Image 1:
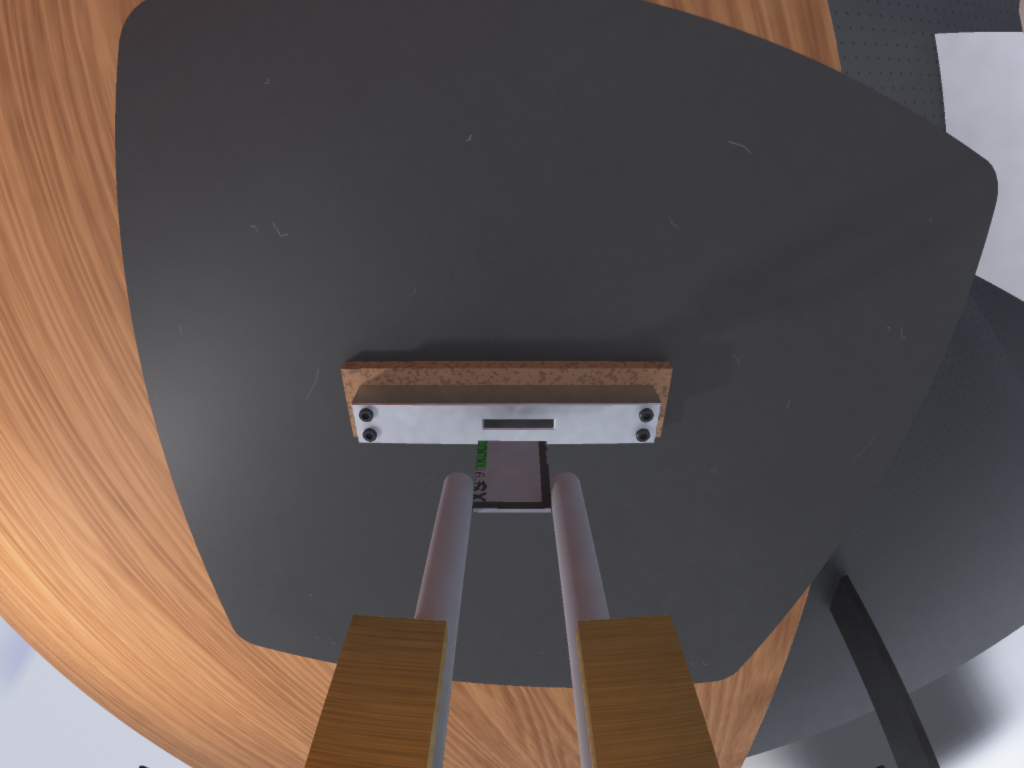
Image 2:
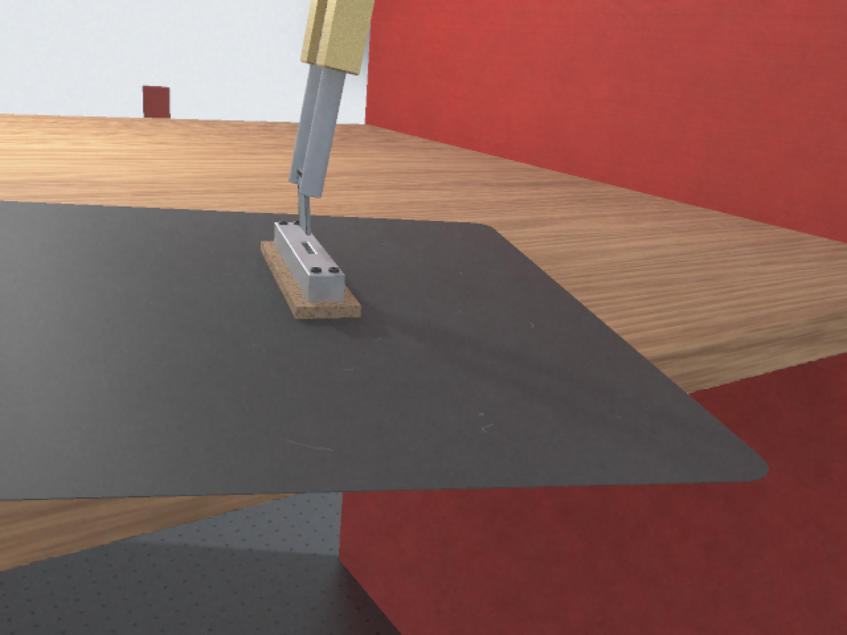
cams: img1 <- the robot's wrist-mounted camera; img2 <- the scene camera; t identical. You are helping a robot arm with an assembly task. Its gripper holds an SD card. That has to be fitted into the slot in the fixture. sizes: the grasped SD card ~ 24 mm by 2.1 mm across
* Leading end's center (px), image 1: (512, 442)
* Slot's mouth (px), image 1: (518, 424)
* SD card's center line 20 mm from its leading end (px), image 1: (512, 482)
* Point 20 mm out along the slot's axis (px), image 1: (519, 458)
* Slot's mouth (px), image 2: (308, 247)
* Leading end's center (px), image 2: (304, 230)
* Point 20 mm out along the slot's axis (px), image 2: (309, 211)
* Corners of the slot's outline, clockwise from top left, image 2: (300, 241), (307, 241), (316, 253), (309, 253)
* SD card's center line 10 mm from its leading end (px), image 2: (304, 212)
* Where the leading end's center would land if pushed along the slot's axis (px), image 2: (304, 246)
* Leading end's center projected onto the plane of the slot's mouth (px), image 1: (512, 428)
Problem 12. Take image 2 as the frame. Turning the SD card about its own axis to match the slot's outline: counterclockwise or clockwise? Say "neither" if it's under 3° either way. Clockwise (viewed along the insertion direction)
neither
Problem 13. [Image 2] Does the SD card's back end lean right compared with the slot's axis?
No
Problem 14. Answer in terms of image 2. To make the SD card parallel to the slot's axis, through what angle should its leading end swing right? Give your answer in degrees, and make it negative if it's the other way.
-4
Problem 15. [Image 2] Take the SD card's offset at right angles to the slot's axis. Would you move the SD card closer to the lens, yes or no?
Yes
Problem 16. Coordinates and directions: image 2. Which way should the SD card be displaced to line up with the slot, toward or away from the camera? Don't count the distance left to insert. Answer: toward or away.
toward
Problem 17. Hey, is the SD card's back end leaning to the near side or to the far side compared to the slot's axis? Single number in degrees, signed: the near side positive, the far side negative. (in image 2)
1
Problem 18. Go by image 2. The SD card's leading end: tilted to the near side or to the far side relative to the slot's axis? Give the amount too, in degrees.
1° to the far side
